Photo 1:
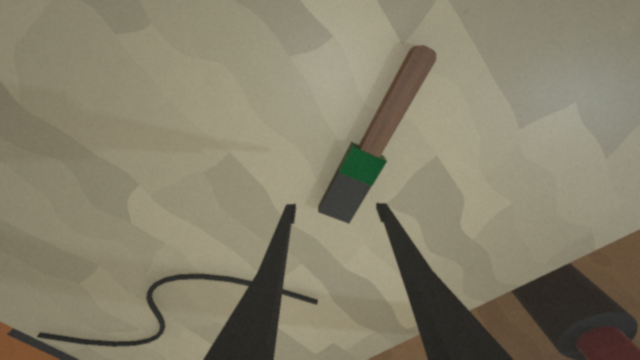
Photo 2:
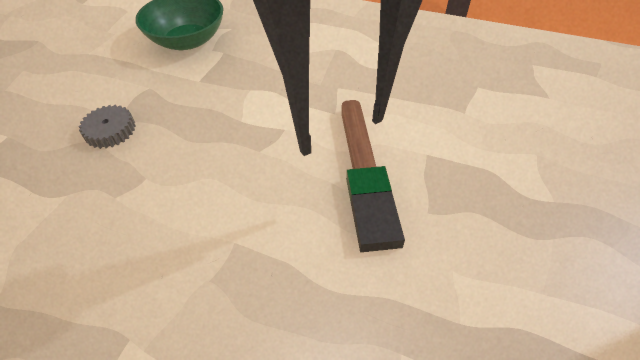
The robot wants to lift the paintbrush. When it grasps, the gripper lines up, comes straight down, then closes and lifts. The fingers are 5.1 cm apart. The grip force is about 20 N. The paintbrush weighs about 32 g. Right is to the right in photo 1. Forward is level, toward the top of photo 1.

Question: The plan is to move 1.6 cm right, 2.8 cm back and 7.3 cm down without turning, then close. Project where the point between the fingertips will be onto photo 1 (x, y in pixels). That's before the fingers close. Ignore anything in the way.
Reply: (347, 189)

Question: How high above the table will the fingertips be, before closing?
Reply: 0.3 cm

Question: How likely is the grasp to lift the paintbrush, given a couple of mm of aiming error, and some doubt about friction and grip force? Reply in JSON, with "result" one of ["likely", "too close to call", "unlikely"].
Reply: {"result": "likely"}

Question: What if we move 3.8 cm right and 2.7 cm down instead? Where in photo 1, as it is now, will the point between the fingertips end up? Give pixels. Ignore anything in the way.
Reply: (385, 185)

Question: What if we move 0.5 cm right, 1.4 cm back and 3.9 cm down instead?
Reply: (338, 194)

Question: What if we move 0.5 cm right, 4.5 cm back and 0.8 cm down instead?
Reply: (339, 252)

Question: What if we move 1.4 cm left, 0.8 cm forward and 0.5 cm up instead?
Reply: (314, 198)

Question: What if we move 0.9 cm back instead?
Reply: (335, 217)

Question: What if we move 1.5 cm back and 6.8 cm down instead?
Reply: (331, 179)

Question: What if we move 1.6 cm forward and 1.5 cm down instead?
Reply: (335, 172)

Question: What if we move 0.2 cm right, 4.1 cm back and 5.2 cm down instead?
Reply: (333, 213)
